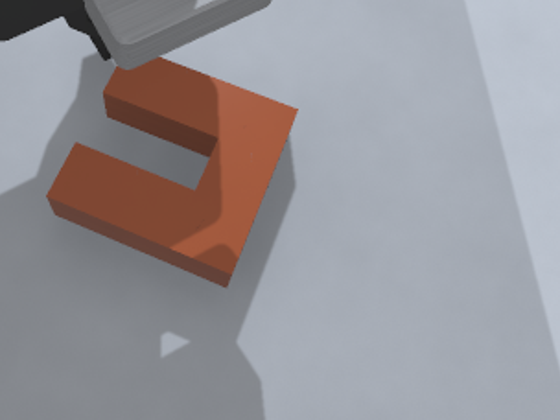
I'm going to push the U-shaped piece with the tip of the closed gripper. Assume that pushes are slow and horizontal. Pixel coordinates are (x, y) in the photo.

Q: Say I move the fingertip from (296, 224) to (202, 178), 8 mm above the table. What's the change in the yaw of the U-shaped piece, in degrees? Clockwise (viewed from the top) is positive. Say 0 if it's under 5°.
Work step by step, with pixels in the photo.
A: In the photo, it goes mostly left.
The center of mass is at (183, 165). Projected to the push's height, it's at (183, 170).
The push's line passes through the center of mass.
Pushing left, through the center of mass, slides it with almost no turn.
Answer: 0
